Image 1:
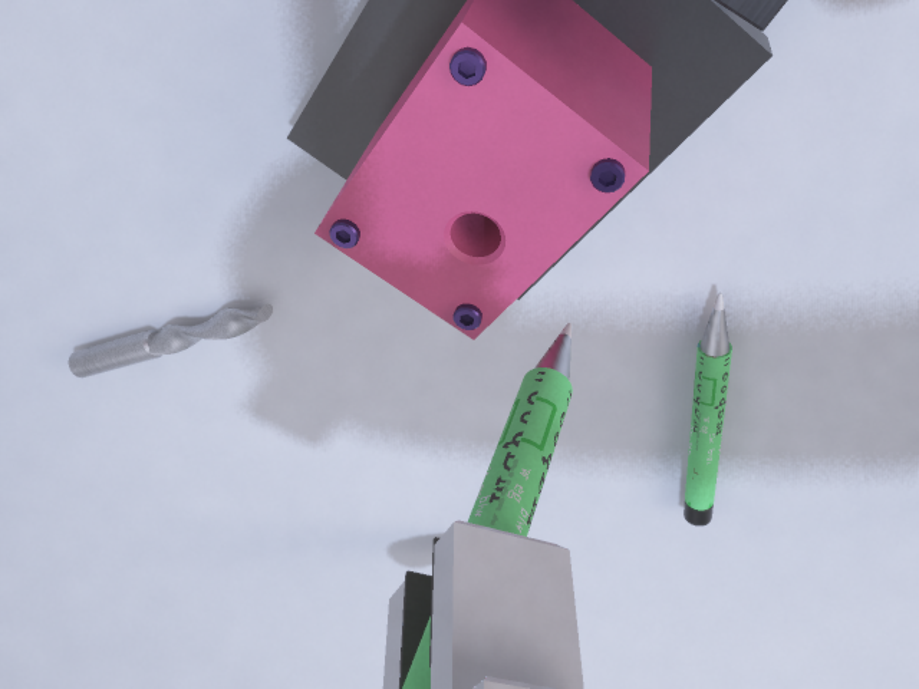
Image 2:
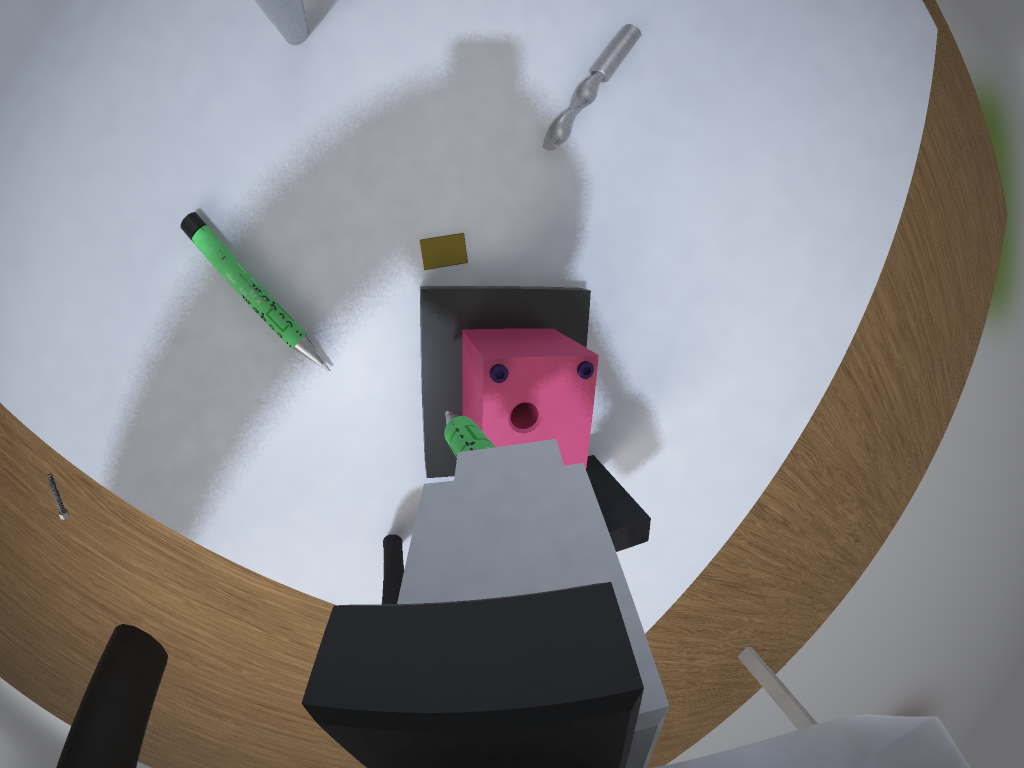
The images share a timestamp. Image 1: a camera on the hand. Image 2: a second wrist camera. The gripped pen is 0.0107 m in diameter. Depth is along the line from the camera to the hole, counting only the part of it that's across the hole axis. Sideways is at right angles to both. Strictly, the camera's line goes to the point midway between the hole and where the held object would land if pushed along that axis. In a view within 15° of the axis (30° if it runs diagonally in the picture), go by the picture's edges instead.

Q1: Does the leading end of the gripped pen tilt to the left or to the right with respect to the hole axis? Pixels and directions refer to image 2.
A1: Left
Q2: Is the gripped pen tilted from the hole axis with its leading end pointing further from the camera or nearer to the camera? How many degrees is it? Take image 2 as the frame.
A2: 2 degrees further
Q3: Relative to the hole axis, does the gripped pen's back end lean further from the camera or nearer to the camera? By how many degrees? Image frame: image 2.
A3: 2 degrees nearer
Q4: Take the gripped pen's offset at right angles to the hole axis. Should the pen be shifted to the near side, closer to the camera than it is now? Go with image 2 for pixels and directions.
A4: No
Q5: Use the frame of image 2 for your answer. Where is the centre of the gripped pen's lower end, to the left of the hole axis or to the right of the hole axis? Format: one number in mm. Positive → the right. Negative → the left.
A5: -25
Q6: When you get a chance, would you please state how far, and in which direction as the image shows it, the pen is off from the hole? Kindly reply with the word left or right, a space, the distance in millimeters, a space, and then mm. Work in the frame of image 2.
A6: left 25 mm
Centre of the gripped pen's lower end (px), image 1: (569, 324)
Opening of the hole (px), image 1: (474, 238)
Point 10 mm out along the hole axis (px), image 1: (465, 265)
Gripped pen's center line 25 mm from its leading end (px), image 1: (543, 399)
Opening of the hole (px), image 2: (525, 417)
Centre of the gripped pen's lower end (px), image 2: (447, 412)
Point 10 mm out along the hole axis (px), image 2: (533, 427)
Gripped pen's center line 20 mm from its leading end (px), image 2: (459, 430)
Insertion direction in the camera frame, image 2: [-0.25, -0.30, 0.92]
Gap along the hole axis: 0 mm
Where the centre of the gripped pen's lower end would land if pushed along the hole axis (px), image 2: (446, 412)
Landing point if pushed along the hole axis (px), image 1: (569, 324)
